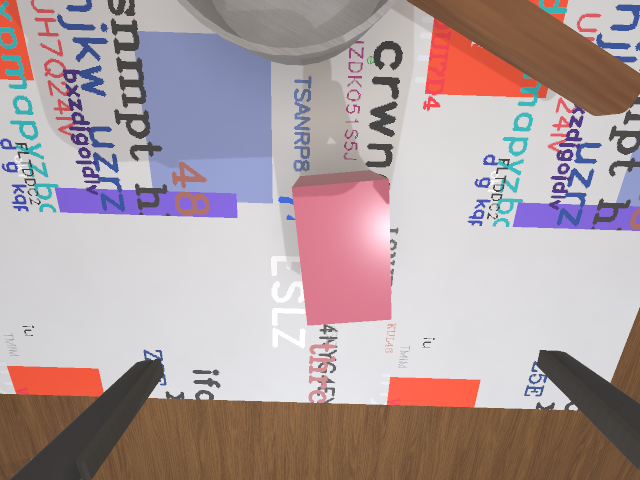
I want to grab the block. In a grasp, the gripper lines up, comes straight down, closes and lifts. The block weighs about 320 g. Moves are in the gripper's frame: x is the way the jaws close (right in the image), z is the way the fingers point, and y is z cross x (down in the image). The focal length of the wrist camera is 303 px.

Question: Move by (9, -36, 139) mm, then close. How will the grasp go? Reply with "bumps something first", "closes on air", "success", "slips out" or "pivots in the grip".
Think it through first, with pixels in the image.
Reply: Open fingertips: (266, 184) and (423, 179)
Their height above the table: 31 mm
Way in: clear.
The fingers overlap it by 38 mm from their tips.
Width at the pads: 55 mm
Once gripped, the pads press on it head-on.
Weight: about 320 g
Center of mass: (341, 241), 43 mm horizontally from the middle of where it's gripped
The pads can hold that.
Answer: success

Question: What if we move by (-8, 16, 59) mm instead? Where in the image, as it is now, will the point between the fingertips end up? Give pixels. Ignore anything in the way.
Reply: (321, 307)

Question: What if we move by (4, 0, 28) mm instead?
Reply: (353, 311)
